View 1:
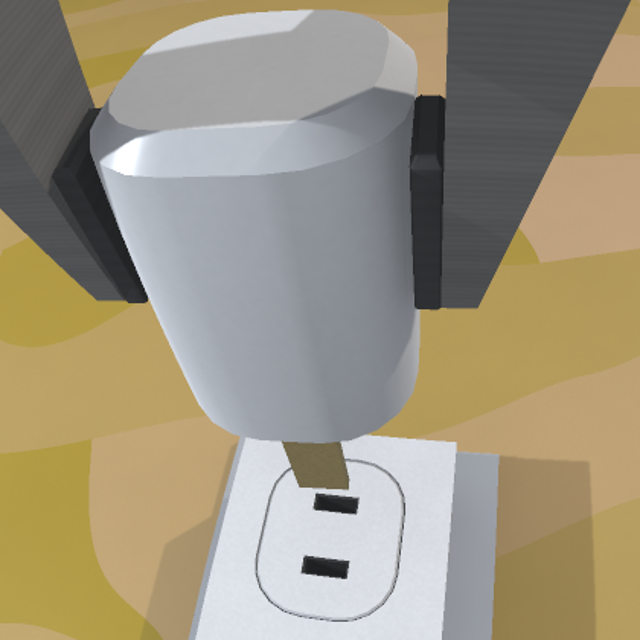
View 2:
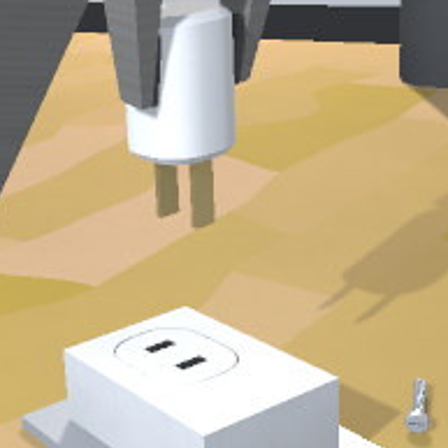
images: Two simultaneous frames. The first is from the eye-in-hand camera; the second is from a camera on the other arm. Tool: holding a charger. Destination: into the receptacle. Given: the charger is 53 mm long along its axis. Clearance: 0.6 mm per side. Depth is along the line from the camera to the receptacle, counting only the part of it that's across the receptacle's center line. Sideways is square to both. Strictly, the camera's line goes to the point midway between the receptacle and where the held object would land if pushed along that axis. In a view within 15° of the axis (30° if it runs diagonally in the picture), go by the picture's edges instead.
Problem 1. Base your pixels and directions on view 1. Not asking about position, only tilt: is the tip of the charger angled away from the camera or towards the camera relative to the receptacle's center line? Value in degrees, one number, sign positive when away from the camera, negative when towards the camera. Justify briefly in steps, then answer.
Tip at (330, 441)
50 mm back along its center line: (256, 95)
If it were straight, that would be at (256, 95)
The difference has a component of 0.0 px away from the camera
At about 6.01 px/mm, that's 0.0 / 6.01 = 0.0 mm
Its upper end leans asin(0.0 / 50) = 0° that way
=> 0
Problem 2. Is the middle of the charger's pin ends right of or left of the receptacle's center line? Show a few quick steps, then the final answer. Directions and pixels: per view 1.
Tip at (330, 441), receptacle at (330, 534)
Gap along the axis ≈ 36.1 mm
Pushed straight in, it lands at (357, 541)
Its miss has a component of 23.5 px right
Scale that way ≈ 5.5 px/mm
Offset = 23.5 / 5.5 = 4.3 mm
=> Right
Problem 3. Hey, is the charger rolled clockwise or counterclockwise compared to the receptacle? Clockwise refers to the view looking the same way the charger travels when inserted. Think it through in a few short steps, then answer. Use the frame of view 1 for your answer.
Across its tip, its midline runs from (306, 440) to (353, 442)
Matched to the receptacle, that would run from (306, 439) to (353, 444)
So it's rolled about 4° counterclockwise
=> Counterclockwise
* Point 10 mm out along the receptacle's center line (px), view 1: (322, 512)
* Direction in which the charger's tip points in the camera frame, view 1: [-0.04, 0.67, 0.74]
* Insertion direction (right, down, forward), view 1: [-0.04, 0.67, 0.74]
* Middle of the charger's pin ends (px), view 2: (185, 220)
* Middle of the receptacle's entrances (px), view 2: (175, 354)
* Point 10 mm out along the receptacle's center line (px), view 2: (173, 319)
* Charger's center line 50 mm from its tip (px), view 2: (176, 22)
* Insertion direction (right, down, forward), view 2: [0.10, 0.94, 0.32]
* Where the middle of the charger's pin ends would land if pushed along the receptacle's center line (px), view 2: (191, 349)
